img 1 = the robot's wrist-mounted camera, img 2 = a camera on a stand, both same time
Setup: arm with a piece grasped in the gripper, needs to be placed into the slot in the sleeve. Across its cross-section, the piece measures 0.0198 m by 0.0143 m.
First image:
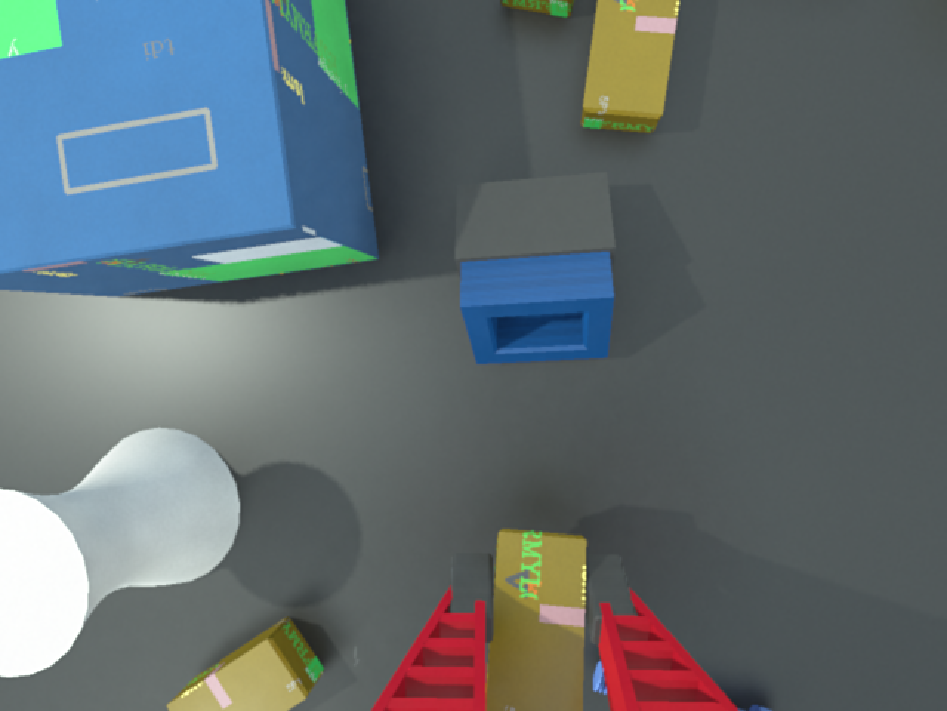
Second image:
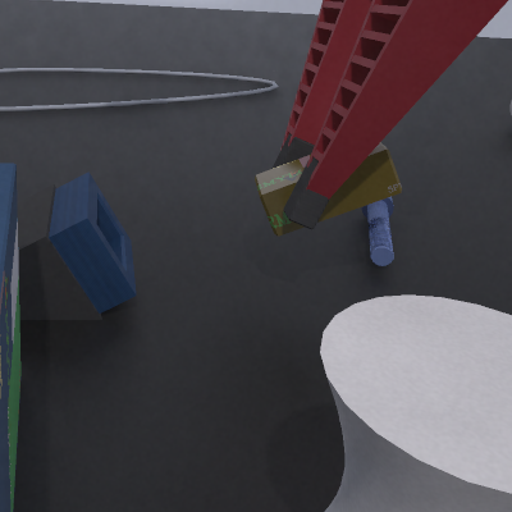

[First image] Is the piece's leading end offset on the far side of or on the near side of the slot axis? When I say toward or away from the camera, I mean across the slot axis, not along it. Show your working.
The first image: leading end at [539, 535], slot at [538, 334]
The second image: leading end at [263, 205], slot at [111, 230]
Let g be the gap along the axis, d the offset away from the first image's camera, and s the offset to the right in the first image
s ≈ -1.6 mm
In the first image it looks 47.7 mm out along the axis: 0.87 g + 0.49 d = 47.7
In the second image it looks 14.6 mm across the axis (down is positive): 0.92 d - 0.38 s = 14.6
Solving: g = 46.3 mm, d = 15.2 mm
Final answer: far side

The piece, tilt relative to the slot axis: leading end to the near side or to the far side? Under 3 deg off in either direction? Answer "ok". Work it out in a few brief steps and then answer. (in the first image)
If it were straight, the piece would be seen about 78° from end-on
It's seen about 83° from end-on
Its tail end leans 83 - 78 = 5° to the far side, so its leading end points to the near side
Final answer: near side

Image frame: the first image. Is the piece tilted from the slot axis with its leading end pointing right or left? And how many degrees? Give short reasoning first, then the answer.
Leading end at [539, 535]
30 mm back along its center line: [532, 676]
If it were straight, that would be at [544, 677]
The difference has a component of 12.1 px left
At about 4.62 px/mm, that's 12.1 / 4.62 = 2.6 mm
Its tail end leans asin(2.6 / 30) = 5° that way, so its leading end points right
Final answer: 5 deg right

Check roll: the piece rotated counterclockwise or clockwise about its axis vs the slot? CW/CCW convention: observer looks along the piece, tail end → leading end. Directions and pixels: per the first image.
clockwise
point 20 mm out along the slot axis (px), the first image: [541, 407]
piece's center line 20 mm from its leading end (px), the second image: [325, 183]
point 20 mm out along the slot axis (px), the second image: [167, 202]
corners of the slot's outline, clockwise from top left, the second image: [98, 194], [122, 234], [125, 268], [98, 225]
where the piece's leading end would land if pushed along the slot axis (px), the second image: [134, 269]
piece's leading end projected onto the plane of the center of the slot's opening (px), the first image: [533, 362]

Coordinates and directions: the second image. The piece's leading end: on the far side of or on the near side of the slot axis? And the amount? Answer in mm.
4.9 mm to the far side

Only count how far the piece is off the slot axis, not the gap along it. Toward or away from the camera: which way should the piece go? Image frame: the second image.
Toward the camera
